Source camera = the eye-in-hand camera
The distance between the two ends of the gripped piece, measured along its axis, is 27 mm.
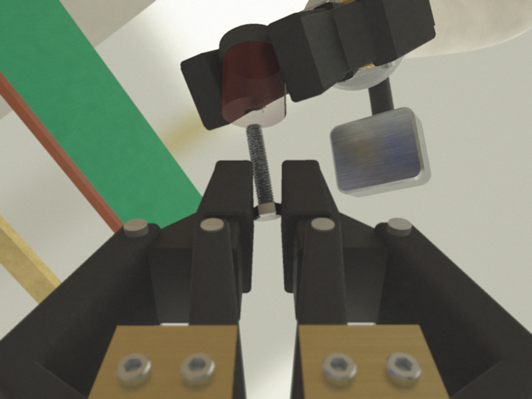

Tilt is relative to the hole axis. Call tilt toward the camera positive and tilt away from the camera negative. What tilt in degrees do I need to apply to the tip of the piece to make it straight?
-3°
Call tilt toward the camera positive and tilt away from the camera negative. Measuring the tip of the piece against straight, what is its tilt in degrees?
+3°
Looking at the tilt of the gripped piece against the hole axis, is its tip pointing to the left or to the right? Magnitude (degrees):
9° left
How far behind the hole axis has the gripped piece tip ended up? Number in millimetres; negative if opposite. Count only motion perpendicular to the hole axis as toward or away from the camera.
1.3
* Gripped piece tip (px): x=253, y=127
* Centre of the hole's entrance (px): x=254, y=113
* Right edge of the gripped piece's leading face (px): x=261, y=125
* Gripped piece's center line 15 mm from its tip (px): x=261, y=175
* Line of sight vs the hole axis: 61°
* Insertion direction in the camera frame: [0.00, -0.95, 0.31]
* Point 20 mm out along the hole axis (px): x=253, y=178
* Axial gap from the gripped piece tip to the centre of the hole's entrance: 3.6 mm
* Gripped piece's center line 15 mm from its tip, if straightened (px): x=253, y=175
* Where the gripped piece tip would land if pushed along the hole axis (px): x=253, y=115
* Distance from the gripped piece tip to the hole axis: 1.4 mm
